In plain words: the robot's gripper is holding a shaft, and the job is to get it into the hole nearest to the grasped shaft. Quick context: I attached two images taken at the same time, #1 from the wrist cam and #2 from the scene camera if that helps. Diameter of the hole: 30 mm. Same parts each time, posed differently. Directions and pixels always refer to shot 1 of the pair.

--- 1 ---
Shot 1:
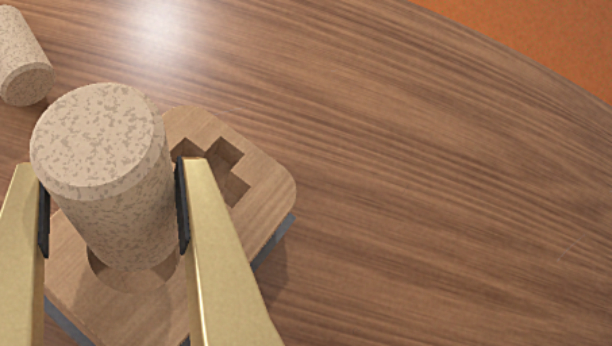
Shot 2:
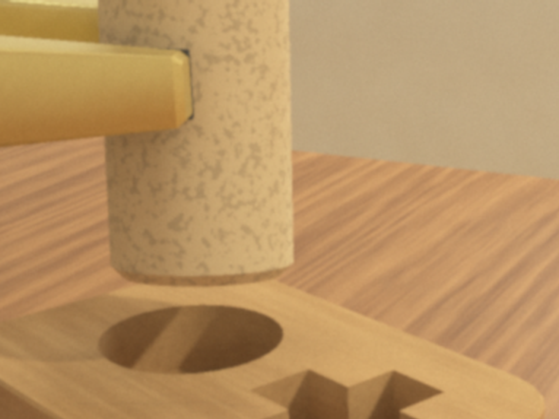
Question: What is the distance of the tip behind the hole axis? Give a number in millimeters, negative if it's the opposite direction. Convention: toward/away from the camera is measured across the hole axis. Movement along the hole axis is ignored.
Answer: 2.6

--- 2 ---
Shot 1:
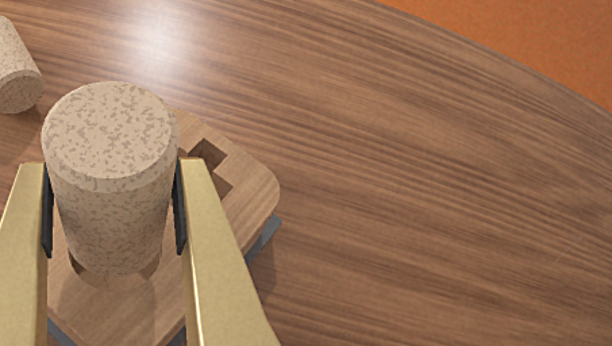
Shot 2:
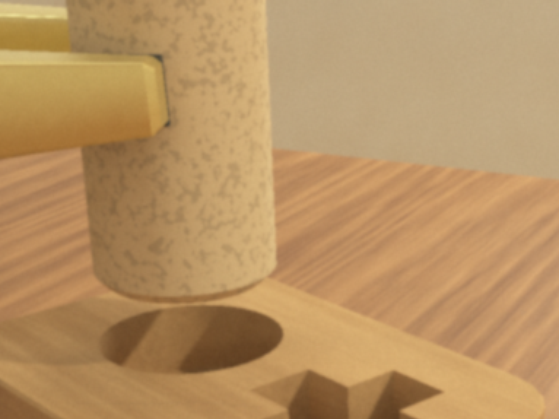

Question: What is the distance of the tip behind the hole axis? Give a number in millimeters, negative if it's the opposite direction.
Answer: -0.1

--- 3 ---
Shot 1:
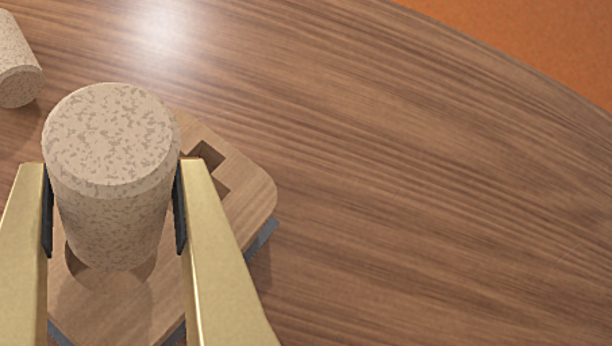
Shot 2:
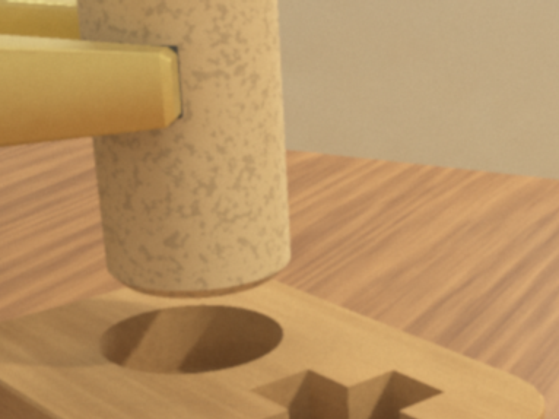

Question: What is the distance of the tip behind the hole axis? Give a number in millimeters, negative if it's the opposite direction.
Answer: 2.4

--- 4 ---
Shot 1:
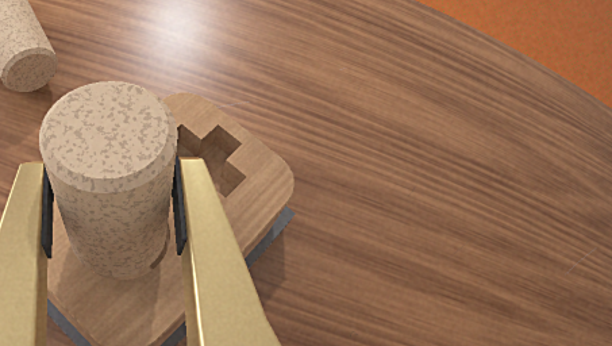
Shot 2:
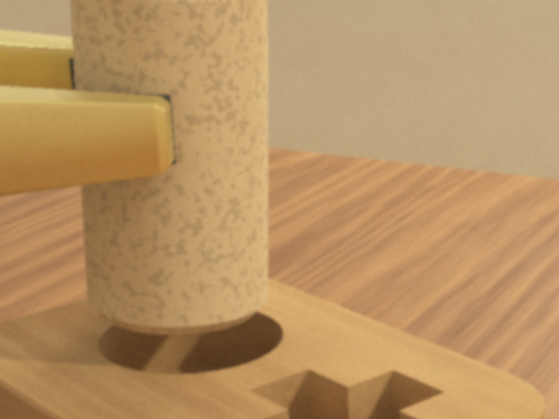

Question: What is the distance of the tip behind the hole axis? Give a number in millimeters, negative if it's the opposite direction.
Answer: -1.9
